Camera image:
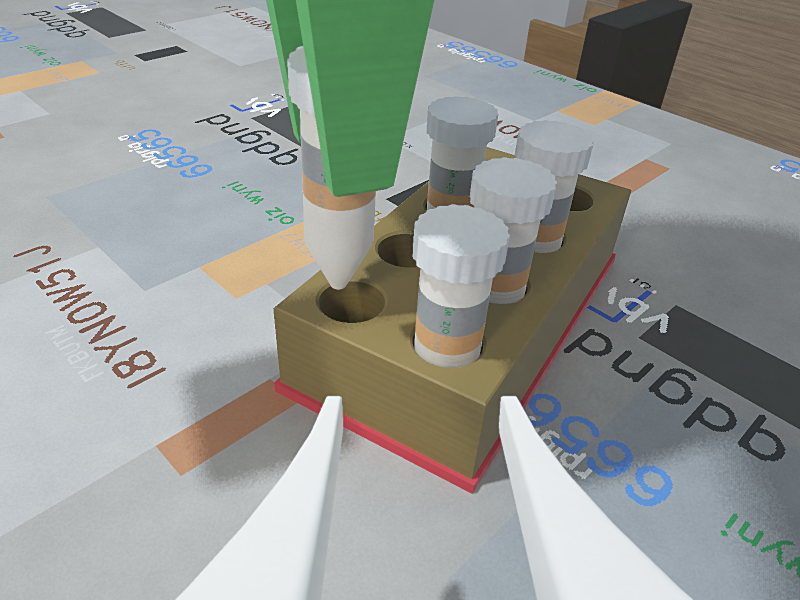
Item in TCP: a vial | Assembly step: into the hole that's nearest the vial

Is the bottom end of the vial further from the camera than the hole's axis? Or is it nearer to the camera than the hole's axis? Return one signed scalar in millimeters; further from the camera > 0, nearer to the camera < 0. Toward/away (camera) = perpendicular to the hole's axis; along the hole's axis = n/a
-1.3
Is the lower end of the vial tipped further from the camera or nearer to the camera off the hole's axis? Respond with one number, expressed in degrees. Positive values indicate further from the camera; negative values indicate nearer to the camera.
4
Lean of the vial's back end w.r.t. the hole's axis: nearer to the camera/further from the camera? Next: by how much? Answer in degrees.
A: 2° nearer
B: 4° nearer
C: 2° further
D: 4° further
B
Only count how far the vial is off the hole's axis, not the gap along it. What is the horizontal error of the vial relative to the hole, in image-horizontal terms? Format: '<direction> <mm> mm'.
left 4.0 mm
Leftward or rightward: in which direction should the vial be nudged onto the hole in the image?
Rightward
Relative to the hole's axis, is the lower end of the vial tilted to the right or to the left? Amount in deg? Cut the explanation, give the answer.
1° left
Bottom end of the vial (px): (338, 283)
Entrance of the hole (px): (351, 299)
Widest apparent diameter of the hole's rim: 67 px
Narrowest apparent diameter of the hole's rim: 42 px
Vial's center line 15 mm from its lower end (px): (338, 244)
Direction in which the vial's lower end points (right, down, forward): [-0.07, 0.73, 0.68]
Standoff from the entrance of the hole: 6.9 mm
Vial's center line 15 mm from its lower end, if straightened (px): (337, 241)
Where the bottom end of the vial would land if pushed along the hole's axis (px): (338, 302)
